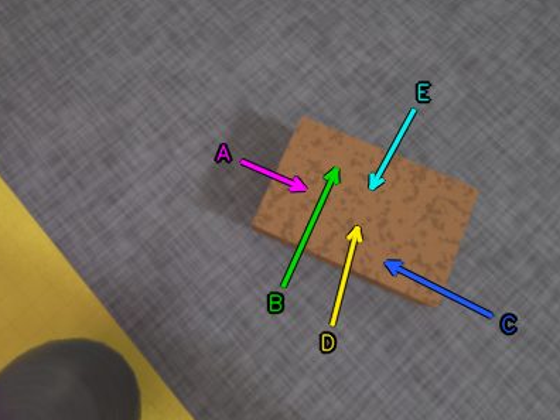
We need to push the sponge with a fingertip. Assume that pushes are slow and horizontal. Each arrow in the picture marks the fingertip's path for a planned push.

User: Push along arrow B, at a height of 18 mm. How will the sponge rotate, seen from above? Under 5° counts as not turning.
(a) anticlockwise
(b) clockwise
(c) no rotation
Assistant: b

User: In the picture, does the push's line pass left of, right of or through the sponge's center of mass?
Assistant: Left of it

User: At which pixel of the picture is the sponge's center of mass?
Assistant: (360, 211)

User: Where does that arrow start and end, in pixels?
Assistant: From (283, 285) to (336, 169)
